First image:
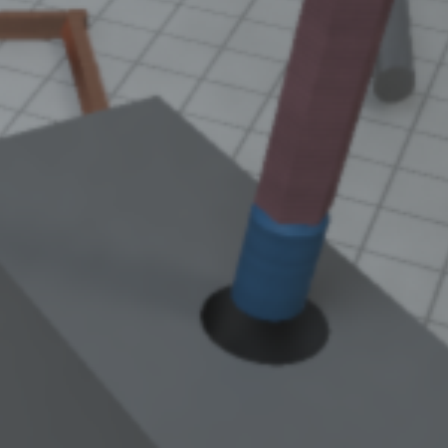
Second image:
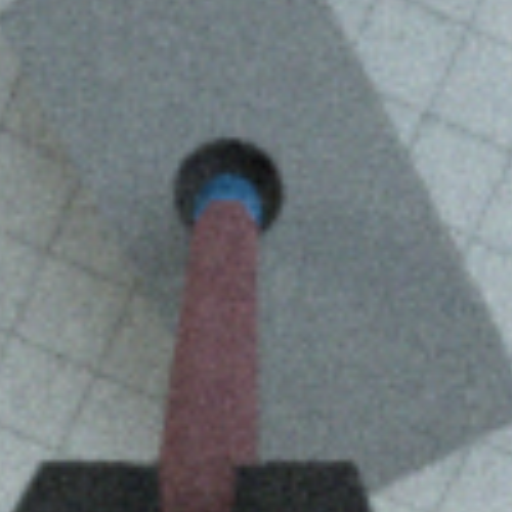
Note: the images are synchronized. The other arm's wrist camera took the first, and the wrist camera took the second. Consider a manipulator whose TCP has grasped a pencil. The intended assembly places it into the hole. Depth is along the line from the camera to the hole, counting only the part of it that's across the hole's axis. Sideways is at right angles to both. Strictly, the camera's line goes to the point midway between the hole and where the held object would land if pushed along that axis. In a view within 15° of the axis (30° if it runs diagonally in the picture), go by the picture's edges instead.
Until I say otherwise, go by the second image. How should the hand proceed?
It's lined up and straight, so push it straight in.
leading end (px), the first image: (265, 304)
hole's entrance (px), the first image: (264, 322)
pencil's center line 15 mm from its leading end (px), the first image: (301, 173)
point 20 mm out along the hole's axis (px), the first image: (313, 143)
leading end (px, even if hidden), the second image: (228, 204)
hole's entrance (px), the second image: (228, 192)
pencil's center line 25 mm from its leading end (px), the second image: (223, 259)
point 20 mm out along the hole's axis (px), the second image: (224, 234)
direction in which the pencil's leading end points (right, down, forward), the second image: [0.00, -0.14, 0.99]
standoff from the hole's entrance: 0.14 cm
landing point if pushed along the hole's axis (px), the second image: (228, 201)
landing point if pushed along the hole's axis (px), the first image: (262, 315)
